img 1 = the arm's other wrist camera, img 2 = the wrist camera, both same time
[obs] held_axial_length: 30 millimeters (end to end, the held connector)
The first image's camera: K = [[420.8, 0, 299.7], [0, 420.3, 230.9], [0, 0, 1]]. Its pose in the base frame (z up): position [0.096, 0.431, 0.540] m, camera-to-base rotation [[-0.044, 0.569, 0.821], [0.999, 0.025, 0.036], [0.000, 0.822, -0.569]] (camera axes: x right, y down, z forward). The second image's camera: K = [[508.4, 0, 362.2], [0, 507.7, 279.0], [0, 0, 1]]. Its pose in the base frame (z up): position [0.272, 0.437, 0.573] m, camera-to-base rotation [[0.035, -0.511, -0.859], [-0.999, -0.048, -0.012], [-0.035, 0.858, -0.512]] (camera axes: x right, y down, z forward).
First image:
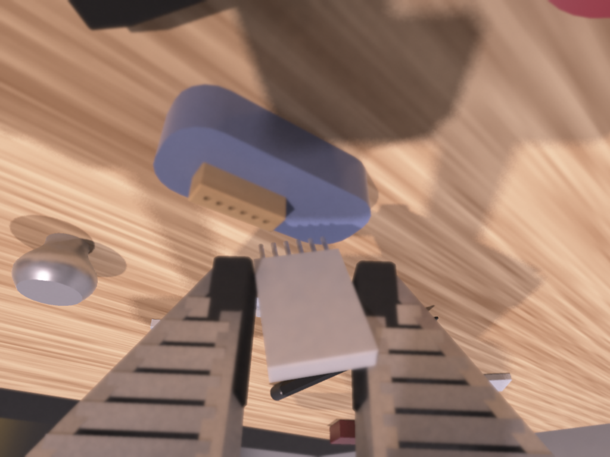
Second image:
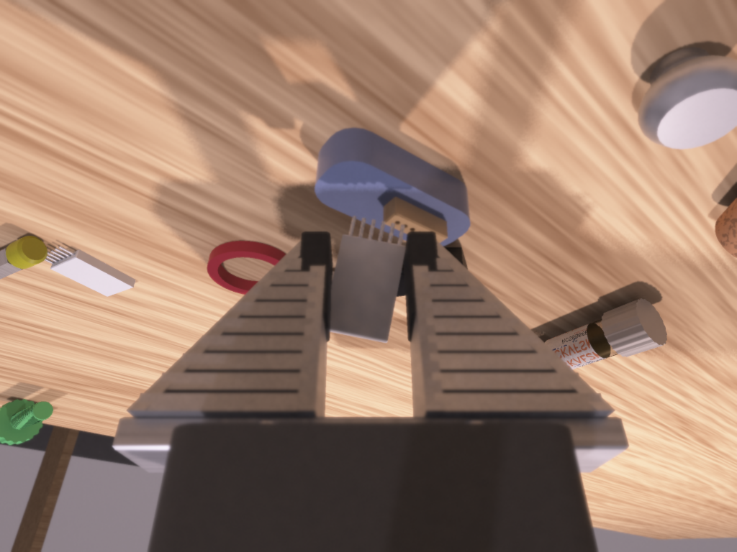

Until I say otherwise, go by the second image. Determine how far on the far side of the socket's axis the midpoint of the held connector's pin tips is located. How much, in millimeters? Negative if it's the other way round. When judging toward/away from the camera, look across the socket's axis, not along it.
-8
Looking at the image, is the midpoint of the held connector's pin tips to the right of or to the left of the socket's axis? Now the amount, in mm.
10 mm left
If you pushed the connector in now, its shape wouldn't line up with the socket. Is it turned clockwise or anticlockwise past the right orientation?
It's turned anticlockwise past it.
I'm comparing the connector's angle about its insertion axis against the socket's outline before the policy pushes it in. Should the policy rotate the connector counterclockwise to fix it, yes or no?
No.
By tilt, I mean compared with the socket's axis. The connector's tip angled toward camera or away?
toward
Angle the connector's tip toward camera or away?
away
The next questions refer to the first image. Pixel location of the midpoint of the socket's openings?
(238, 211)
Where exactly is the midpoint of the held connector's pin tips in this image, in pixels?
(291, 242)
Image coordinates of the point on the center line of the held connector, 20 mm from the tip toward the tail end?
(310, 315)
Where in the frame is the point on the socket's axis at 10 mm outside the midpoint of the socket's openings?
(233, 255)
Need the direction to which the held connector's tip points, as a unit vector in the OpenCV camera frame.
[-0.17, -0.59, 0.79]
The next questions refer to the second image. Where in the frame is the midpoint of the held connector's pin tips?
(378, 220)
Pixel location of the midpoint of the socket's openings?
(416, 231)
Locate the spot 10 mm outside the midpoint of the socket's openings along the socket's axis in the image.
(416, 262)
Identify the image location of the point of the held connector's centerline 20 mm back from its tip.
(363, 295)
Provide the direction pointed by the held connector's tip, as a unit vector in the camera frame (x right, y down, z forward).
[0.20, -0.96, 0.20]
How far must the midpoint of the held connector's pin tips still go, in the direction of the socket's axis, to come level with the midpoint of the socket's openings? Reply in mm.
2 mm
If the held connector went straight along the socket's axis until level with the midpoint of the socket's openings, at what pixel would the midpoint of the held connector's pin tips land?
(378, 213)
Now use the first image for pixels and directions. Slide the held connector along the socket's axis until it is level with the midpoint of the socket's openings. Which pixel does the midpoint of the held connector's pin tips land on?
(292, 232)
